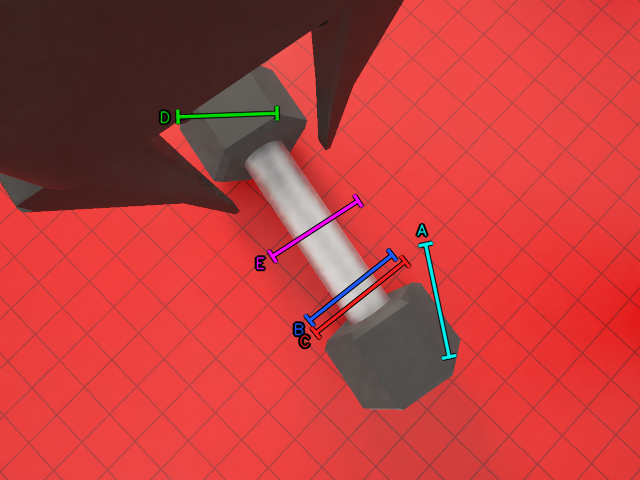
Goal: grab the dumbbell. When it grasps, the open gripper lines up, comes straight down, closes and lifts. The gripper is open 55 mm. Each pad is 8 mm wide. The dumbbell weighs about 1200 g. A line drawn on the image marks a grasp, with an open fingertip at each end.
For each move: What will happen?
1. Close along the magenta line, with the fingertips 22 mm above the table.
It's held firmly, and lifts cleanly.
